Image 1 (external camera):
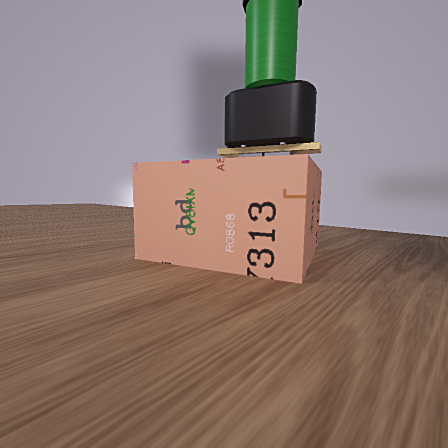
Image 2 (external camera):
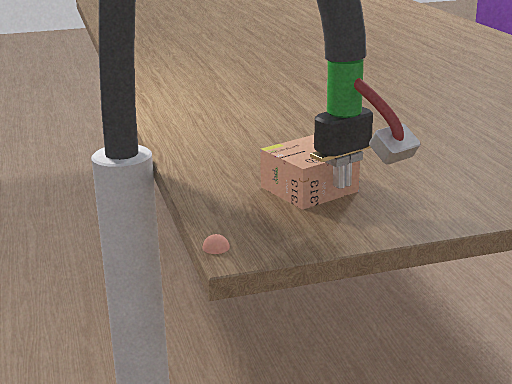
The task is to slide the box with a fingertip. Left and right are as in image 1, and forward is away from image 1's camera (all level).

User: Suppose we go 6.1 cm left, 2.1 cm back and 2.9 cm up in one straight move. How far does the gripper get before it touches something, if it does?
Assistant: About 2.1 cm
